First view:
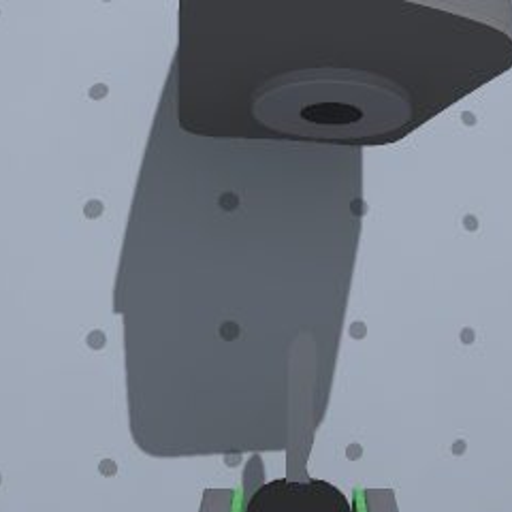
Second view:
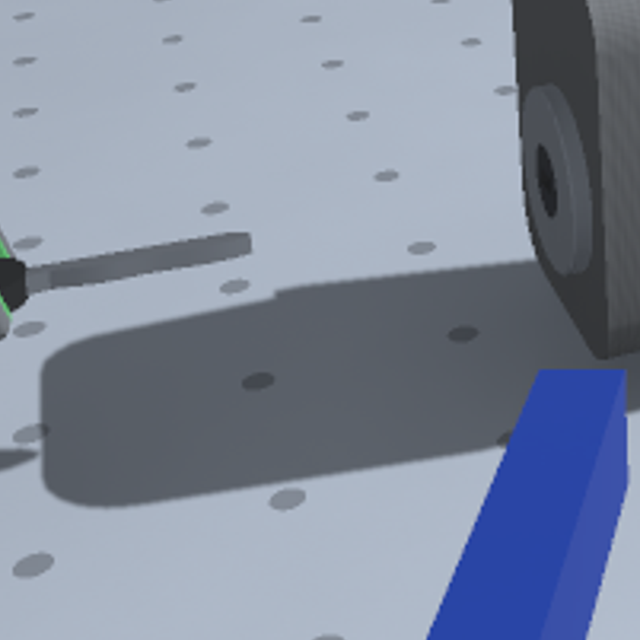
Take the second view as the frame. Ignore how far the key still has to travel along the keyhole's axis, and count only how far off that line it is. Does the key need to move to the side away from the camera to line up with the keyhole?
No
